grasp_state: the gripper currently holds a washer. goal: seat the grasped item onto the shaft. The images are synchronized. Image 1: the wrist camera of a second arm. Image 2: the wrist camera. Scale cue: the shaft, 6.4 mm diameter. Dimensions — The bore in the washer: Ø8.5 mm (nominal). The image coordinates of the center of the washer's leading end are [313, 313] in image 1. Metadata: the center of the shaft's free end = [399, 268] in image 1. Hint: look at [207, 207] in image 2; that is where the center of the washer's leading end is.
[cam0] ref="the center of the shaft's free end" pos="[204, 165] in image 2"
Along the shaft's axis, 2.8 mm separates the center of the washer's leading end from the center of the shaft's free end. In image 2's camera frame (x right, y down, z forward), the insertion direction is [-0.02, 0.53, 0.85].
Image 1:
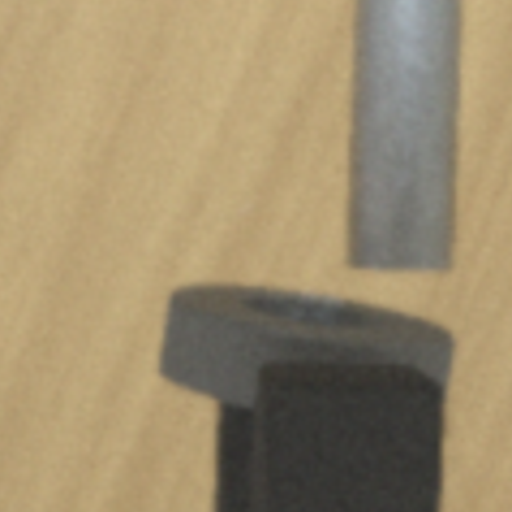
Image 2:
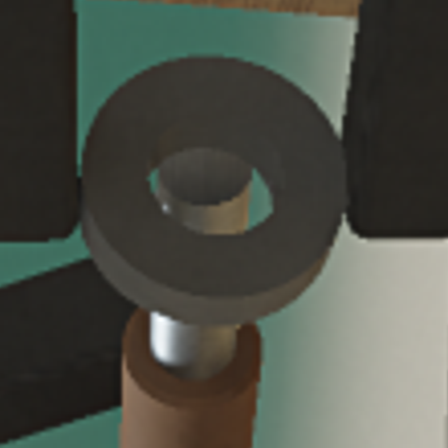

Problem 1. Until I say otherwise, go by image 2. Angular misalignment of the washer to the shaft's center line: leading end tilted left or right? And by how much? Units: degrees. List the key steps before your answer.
Leading end at [207, 207]
10 mm back along its center line: [227, 133]
If it were straight, that would be at [213, 117]
The difference has a component of 14.9 px right
At about 16.46 px/mm, that's 14.9 / 16.46 = 0.9 mm
Its rear end leans asin(0.9 / 10) = 5° that way, so its leading end points left
Answer: Left, 5 degrees
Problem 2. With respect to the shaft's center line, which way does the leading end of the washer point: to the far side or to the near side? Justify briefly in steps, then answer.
Leading end at [207, 207]
10 mm back along its center line: [227, 133]
If it were straight, that would be at [213, 117]
The difference has a component of 14.2 px to the near side
At about 13.63 px/mm, that's 14.2 / 13.63 = 1.0 mm
Its rear end leans asin(1.0 / 10) = 6° that way, so its leading end points to the far side
Answer: Far side
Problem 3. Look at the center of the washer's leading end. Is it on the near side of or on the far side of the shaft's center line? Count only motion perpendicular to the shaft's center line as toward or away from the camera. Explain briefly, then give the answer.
Image 2: leading end at [207, 207], shaft at [204, 165]
Image 1: leading end at [313, 313], shaft at [399, 268]
Let g be the gap along the axis, d the offset away from image 2's camera, and s the offset to the right in image 2
s ≈ 0.3 mm
In image 2 it looks -2.6 mm out along the axis: 0.56 g + 0.83 d = -2.6
In image 1 it looks 2.8 mm out along the axis: 1.0 g - 0.01 d - 0.06 s = 2.8
Solving: g = 2.8 mm, d = -5.0 mm
Answer: Near side
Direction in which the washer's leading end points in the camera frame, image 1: [0.16, -0.98, 0.08]
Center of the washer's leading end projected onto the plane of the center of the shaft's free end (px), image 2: [205, 230]
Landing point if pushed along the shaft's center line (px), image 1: [314, 265]
